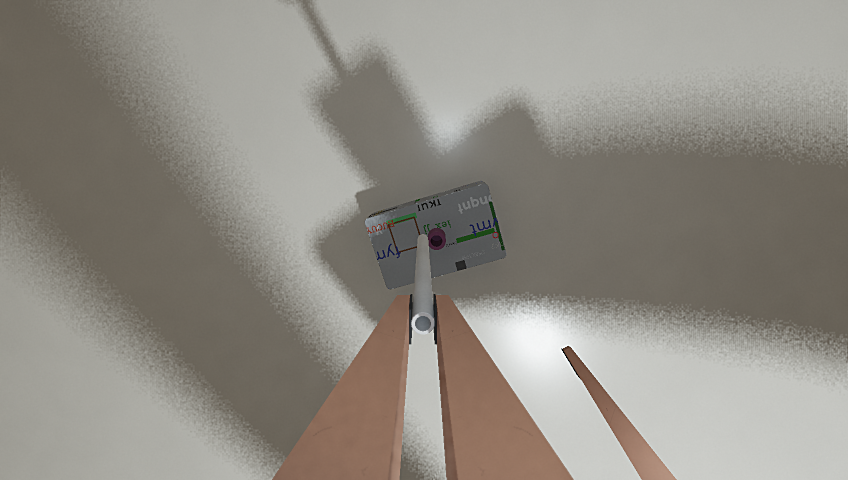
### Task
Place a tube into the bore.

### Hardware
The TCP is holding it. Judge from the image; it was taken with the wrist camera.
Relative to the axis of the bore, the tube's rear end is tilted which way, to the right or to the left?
right
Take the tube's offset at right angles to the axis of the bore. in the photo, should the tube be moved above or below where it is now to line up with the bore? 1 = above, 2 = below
2
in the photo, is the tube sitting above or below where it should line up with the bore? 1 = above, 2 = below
1
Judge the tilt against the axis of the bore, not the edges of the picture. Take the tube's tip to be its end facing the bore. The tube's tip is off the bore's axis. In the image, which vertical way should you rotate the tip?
Up
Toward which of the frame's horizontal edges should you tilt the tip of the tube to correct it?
Toward the top edge
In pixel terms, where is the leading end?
[422, 239]
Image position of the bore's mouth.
[436, 241]
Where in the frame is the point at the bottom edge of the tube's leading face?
[422, 244]
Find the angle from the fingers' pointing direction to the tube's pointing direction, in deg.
0°
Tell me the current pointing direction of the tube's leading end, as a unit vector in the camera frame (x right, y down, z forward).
[0.00, -0.16, 0.99]
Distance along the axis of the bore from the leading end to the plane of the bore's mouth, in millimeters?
Unclear from nearly end-on: about 7 to 34 mm. A side view would settle it.
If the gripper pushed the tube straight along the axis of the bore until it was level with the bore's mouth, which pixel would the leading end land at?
[423, 234]
